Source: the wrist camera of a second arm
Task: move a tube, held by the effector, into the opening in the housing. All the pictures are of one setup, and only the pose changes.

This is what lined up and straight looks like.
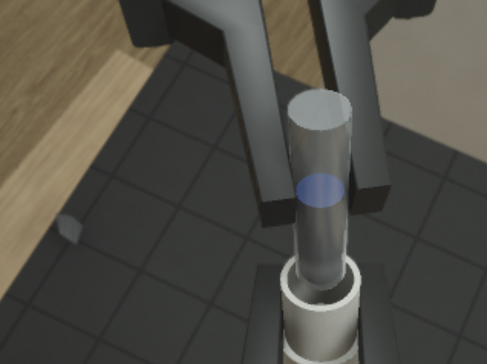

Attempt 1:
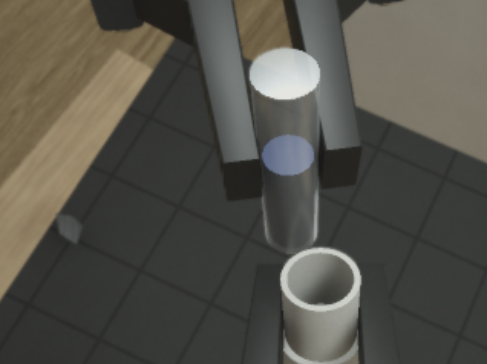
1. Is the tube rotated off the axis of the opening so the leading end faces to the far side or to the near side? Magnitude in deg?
Far side, 8°
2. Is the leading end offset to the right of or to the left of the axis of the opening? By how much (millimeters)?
Left, 5 mm
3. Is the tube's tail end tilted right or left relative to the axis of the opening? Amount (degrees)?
Right, 1°
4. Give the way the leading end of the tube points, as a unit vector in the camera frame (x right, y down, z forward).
[0.00, 0.49, 0.87]
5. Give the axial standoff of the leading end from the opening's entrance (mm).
11 mm

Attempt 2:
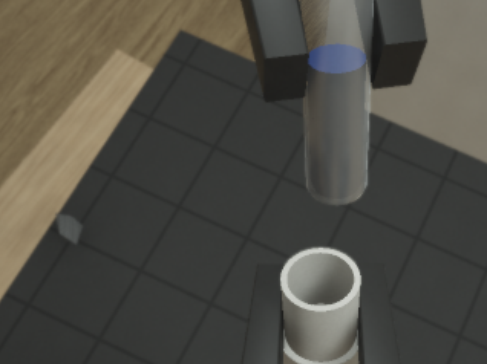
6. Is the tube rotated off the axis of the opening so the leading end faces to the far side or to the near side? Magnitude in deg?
Near side, 7°
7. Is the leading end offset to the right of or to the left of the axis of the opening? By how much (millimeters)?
Right, 3 mm
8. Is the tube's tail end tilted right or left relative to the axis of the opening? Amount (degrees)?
Left, 1°
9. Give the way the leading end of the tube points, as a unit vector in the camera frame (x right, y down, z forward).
[0.02, 0.69, 0.72]
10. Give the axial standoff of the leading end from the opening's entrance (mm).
28 mm

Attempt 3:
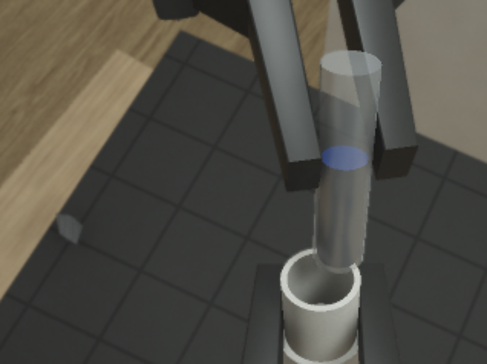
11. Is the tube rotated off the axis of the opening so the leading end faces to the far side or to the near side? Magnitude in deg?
Near side, 12°
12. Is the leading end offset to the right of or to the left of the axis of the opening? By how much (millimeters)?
Right, 3 mm
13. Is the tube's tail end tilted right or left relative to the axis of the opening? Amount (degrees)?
Right, 2°
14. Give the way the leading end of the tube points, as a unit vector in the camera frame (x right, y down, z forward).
[-0.03, 0.75, 0.66]
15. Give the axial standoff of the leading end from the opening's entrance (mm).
4 mm

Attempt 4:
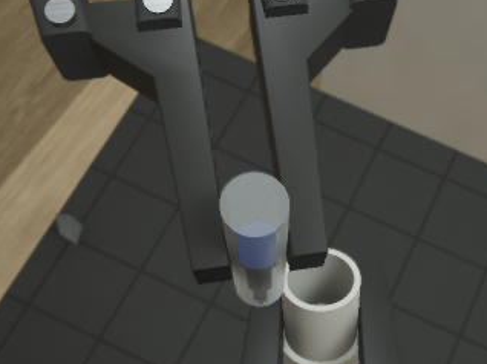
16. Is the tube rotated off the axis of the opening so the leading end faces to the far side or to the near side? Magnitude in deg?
Far side, 22°
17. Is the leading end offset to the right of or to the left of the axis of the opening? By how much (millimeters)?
Left, 12 mm
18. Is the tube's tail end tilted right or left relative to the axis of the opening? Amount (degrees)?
Right, 2°
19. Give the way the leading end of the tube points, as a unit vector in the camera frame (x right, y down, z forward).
[-0.06, 0.27, 0.96]
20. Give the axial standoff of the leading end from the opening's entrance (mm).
2 mm

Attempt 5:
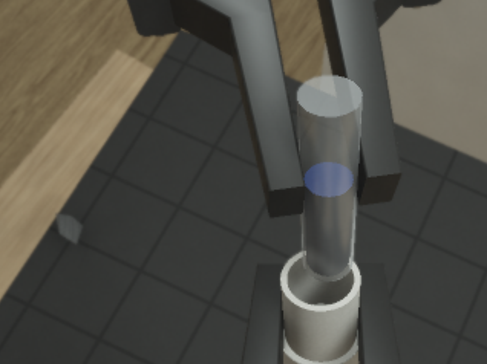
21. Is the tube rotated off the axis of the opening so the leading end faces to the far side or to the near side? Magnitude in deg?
0°
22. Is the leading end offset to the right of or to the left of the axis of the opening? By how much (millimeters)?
Right, 1 mm
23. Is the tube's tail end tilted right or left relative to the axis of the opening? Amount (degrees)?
0°
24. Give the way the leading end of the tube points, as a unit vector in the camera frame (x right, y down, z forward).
[0.01, 0.60, 0.80]
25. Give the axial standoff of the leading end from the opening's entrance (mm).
4 mm
